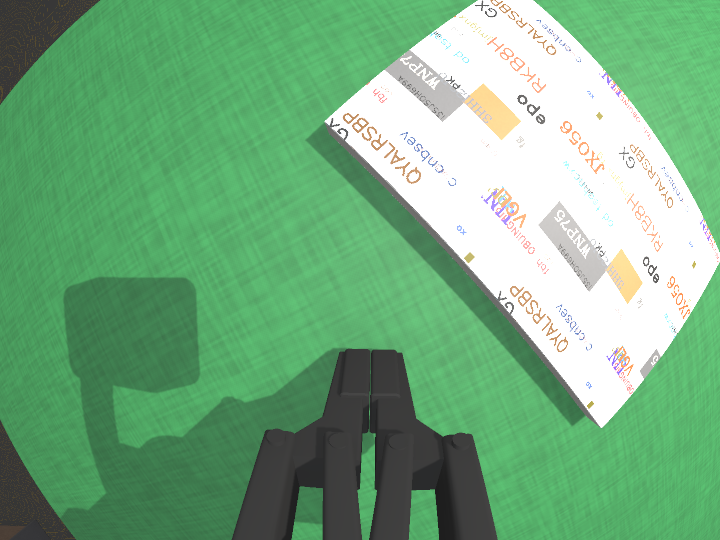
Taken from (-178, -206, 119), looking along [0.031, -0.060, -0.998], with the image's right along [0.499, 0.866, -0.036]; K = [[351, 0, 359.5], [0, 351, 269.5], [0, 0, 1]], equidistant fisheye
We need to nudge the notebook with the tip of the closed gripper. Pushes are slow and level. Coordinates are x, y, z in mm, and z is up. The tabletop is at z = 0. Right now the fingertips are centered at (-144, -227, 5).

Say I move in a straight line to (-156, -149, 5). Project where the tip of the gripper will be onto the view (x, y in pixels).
(546, 224)

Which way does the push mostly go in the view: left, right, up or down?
right

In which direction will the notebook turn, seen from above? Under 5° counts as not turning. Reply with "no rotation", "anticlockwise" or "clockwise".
no rotation

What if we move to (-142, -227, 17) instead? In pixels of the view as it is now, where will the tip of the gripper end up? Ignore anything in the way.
(373, 386)
